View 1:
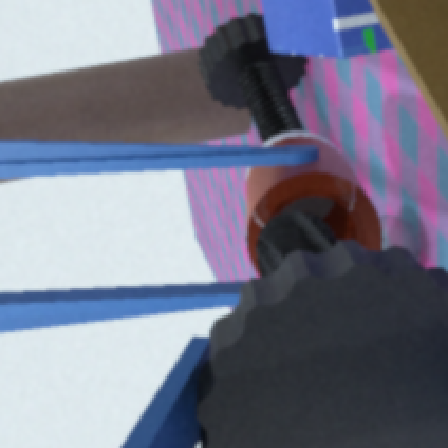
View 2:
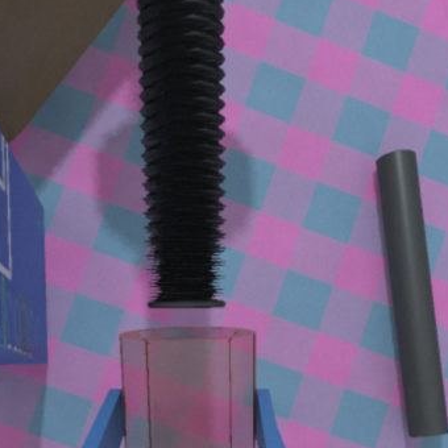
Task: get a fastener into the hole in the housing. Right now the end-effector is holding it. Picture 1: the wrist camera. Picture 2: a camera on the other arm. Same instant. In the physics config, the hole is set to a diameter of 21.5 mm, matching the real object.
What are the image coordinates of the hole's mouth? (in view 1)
[315, 239]

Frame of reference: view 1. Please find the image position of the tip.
[295, 248]

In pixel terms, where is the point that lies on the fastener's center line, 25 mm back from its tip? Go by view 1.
[305, 273]

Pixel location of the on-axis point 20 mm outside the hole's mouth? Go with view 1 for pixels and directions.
[321, 258]

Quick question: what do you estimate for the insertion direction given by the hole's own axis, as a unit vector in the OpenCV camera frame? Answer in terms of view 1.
[-0.17, -0.34, 0.92]

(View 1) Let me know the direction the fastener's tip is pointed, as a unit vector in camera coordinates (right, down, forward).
[-0.21, -0.34, 0.92]

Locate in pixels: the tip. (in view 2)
[186, 307]

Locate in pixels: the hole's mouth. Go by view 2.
[187, 332]

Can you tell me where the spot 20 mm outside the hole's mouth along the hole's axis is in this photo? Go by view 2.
[185, 251]

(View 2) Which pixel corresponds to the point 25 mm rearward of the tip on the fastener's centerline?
[184, 200]

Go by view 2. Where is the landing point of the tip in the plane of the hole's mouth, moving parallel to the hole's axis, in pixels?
[187, 335]

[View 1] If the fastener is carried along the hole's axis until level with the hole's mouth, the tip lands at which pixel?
[294, 242]

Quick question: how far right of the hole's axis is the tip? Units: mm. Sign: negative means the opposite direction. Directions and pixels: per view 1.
-5.4

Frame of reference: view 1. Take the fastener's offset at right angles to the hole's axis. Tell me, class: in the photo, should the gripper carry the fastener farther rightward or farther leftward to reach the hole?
It should carry it farther rightward.

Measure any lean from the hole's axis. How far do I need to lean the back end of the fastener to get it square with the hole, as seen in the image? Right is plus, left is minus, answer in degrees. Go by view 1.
-3°

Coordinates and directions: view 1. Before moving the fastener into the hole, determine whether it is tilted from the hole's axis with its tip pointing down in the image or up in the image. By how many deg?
0 deg

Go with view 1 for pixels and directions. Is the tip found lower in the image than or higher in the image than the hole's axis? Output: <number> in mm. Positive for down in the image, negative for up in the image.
0.4
